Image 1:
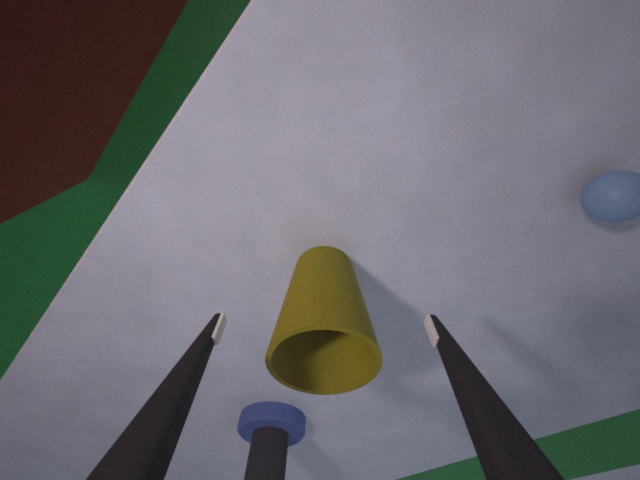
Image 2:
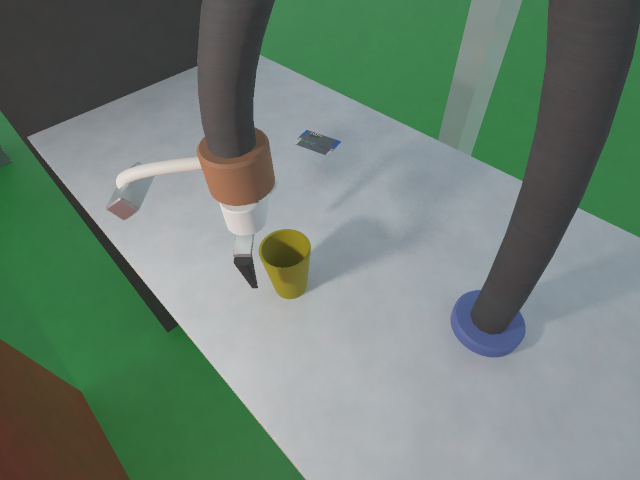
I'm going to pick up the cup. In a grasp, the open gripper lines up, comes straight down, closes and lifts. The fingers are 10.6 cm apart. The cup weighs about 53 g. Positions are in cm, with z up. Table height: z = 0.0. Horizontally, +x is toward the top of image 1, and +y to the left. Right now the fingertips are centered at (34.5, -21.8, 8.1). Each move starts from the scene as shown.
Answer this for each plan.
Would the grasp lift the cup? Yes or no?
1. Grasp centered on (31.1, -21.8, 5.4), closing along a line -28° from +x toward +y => Yes
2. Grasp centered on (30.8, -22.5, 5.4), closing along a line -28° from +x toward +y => Yes
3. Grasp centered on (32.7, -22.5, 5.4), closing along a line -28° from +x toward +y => Yes
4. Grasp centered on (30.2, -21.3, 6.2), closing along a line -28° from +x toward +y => Yes
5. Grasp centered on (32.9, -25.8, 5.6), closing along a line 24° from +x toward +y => No
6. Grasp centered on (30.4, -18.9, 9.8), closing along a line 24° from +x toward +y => No
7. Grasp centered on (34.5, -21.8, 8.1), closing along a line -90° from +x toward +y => No
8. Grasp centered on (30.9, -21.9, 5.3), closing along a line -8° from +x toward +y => Yes
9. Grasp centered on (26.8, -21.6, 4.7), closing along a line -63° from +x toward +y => No
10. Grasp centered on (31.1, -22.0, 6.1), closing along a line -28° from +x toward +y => Yes
